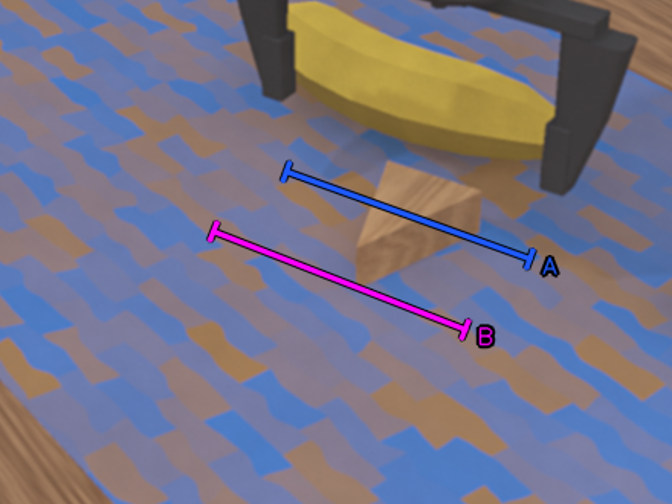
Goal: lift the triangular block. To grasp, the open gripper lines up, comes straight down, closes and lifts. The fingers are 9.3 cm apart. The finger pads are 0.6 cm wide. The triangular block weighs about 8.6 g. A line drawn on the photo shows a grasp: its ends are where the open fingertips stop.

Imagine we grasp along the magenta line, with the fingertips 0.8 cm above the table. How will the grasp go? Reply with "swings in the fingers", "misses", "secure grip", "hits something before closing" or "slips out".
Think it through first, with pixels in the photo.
Open fingertips: (213, 231) and (465, 329)
Way in: clear.
Between the pads: nothing. They close 0.5 cm to the side of it.
Answer: misses
